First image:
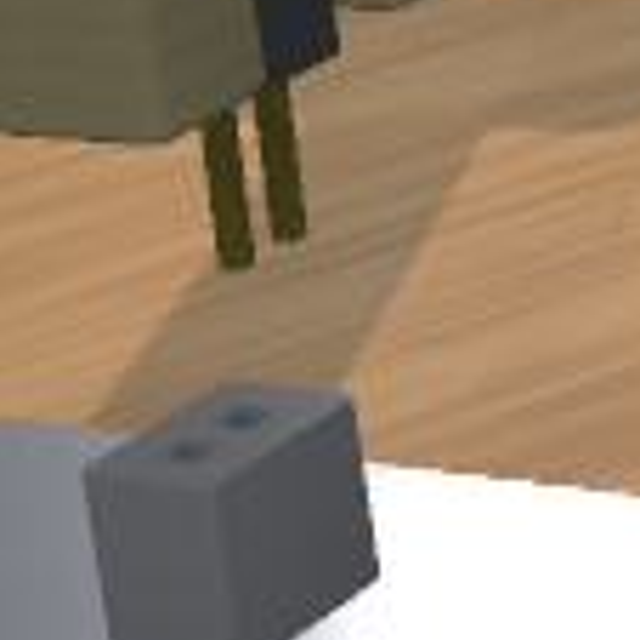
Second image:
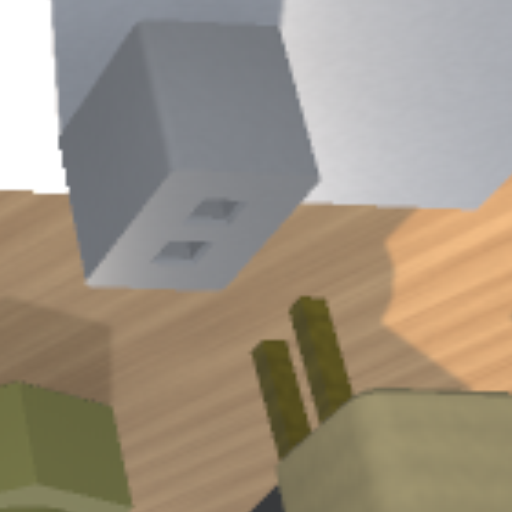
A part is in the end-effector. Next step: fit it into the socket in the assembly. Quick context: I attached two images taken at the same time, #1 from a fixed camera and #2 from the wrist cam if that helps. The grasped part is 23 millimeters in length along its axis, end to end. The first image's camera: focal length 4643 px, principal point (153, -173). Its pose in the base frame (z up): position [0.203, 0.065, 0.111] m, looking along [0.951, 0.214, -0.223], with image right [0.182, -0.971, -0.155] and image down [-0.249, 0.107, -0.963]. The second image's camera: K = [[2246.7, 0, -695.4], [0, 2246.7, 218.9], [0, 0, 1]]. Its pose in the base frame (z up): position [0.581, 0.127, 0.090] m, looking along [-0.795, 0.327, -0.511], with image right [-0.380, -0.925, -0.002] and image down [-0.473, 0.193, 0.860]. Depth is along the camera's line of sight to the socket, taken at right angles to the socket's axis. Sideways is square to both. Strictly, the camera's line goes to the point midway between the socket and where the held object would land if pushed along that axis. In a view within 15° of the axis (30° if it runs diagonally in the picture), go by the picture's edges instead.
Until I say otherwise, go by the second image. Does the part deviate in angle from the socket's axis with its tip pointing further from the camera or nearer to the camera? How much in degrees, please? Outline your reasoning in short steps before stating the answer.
If it were straight, the part would be seen about 64° from end-on
It's seen about 63° from end-on
Its tail end leans 64 - 63 = 1° nearer to the camera, so its tip points further from the camera
So: further, 1°

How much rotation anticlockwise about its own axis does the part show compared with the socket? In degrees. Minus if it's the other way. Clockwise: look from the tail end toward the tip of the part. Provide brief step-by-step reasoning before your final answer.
Across its tip, its midline runs from (275, 325) to (299, 326)
Matched to the socket, that would run from (275, 325) to (299, 326)
So it's rolled about 0°
So: 0

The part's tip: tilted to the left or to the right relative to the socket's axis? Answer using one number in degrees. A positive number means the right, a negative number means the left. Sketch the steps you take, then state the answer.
Tip at (287, 325)
10 mm back along its center line: (329, 478)
If it were straight, that would be at (326, 480)
The difference has a component of 3.2 px to the right
At about 19.11 px/mm, that's 3.2 / 19.11 = 0.2 mm
Its tail end leans asin(0.2 / 10) = 1° that way, so its tip points to the left
So: -1

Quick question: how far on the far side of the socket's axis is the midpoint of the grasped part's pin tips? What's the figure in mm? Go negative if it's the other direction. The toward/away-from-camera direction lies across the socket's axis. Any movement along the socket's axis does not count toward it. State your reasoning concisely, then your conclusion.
The second image: tip at (287, 325), socket at (198, 233)
The first image: tip at (264, 253), socket at (218, 433)
Let g be the gap along the axis, d the offset away from the second image's camera, and s the offset to the right in the second image
s ≈ 3.7 mm
In the second image it looks 6.4 mm out along the axis: 0.88 g + 0.47 d - 0.01 s = 6.4
In the first image it looks 9.5 mm out along the axis: 0.94 g - 0.34 d - 0.06 s = 9.5
Solving: g = 9.1 mm, d = -3.4 mm
So: -3.4
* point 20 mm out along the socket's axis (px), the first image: (164, 96)
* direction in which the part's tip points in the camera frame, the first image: [0.13, 0.97, 0.20]
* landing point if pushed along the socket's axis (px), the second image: (254, 193)
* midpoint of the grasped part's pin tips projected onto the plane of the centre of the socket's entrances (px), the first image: (287, 404)
